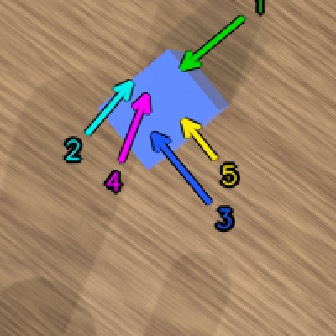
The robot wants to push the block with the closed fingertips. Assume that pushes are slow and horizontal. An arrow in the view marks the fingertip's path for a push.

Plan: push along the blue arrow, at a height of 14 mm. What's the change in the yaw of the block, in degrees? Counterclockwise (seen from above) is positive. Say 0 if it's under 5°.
-45
